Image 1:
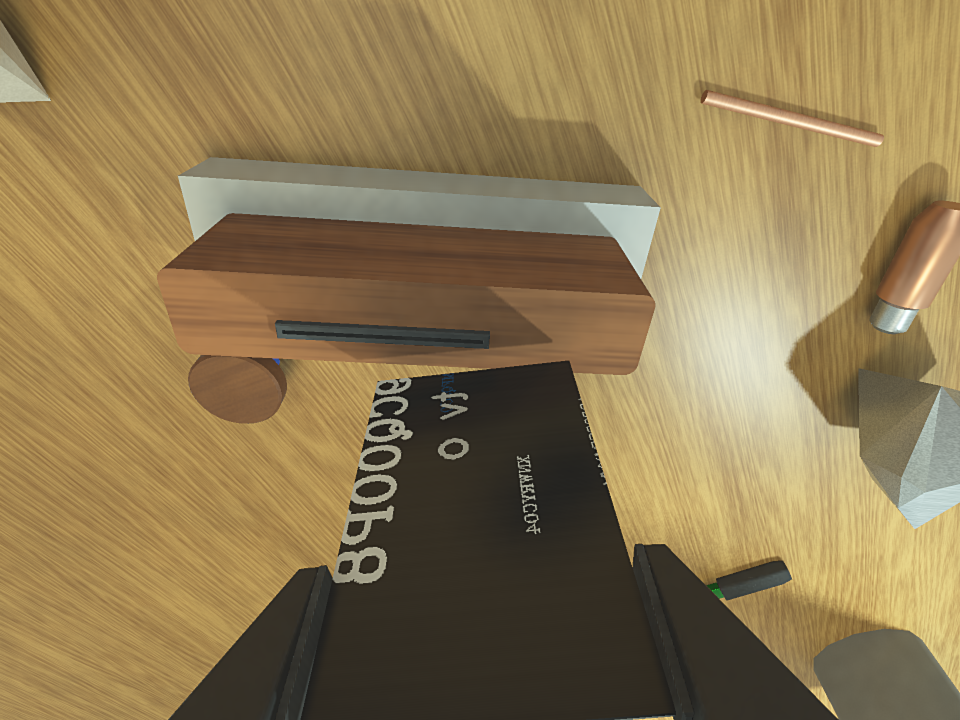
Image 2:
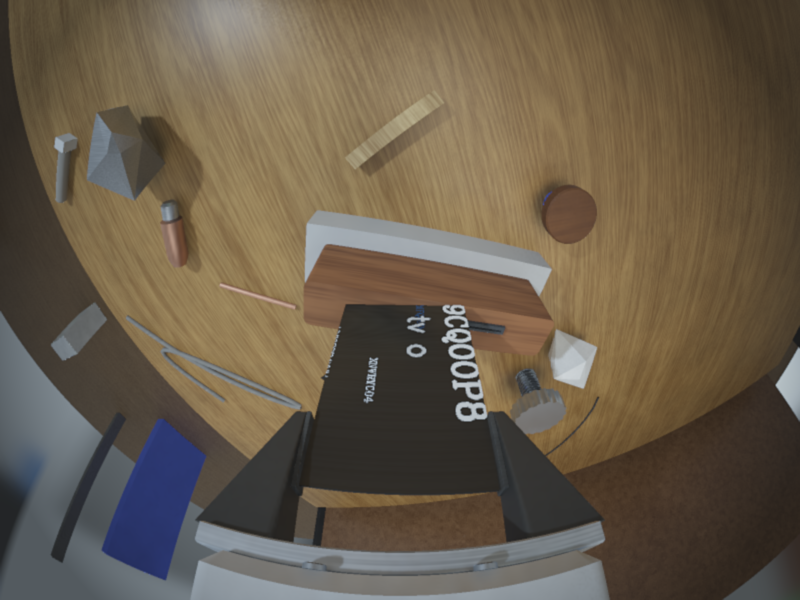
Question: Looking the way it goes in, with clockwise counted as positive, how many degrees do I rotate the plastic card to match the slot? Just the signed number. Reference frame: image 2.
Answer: +10

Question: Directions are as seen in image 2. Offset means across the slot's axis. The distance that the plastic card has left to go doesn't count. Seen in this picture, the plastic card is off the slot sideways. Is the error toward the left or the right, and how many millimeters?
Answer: Toward the left, 21.0 mm

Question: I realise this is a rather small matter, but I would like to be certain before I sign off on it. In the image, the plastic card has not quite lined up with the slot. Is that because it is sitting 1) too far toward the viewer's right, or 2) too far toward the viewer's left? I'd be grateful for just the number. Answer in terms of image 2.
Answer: 2

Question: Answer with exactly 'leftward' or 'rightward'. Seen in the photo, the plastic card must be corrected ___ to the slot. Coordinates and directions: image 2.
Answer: rightward

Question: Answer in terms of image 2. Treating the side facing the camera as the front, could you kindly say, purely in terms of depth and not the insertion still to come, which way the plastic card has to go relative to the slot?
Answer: Toward the back
